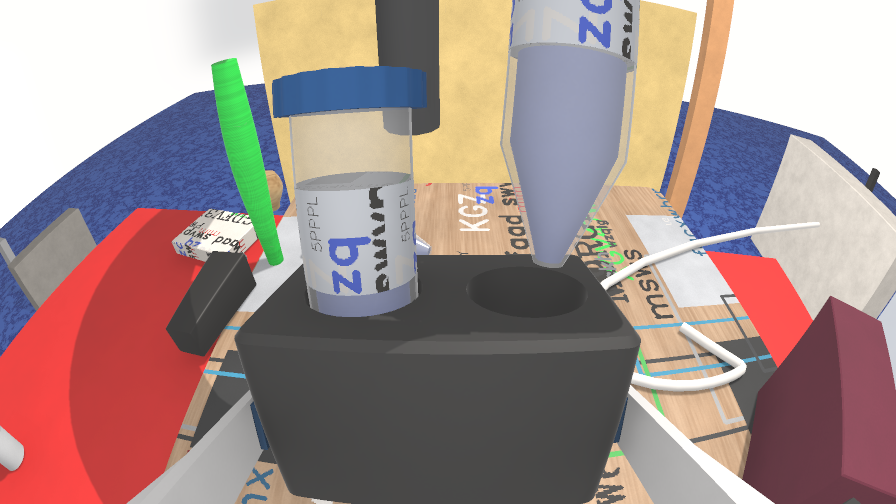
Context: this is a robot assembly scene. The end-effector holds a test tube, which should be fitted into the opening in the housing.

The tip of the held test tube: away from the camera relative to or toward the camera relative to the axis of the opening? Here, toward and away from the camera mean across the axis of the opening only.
Toward

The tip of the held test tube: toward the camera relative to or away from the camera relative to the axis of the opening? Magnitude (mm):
4.4 mm toward

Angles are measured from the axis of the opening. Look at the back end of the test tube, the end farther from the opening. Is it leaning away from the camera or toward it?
Away

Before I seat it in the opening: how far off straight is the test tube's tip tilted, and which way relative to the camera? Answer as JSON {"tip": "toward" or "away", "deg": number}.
{"tip": "toward", "deg": 4}

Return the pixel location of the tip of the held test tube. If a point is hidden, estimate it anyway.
[547, 262]

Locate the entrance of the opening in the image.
[527, 288]

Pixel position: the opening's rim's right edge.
[587, 292]

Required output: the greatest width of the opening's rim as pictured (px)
121

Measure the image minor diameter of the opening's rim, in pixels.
51

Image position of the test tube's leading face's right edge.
[562, 265]

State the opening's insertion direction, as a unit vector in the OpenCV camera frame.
[0.02, 0.94, 0.33]

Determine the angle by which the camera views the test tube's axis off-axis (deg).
73

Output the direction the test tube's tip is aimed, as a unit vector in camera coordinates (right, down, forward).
[-0.08, 0.95, 0.29]

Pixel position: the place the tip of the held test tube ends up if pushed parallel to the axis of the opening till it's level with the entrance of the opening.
[545, 298]

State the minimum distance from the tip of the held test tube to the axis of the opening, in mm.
6.1
